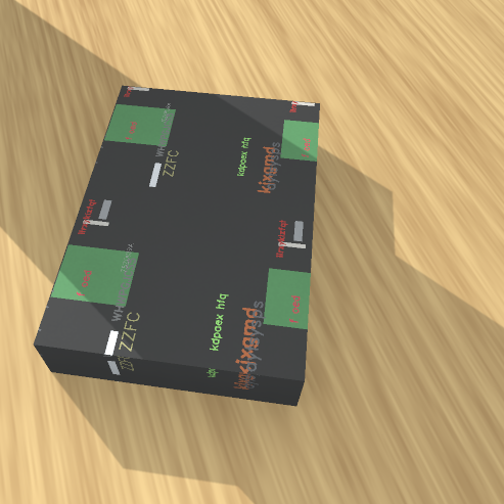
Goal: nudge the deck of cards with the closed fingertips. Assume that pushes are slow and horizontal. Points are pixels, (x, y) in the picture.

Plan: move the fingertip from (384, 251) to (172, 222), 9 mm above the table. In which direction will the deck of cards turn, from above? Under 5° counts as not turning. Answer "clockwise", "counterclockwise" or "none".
none

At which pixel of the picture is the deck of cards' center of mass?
(198, 225)

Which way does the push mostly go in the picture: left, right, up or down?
left
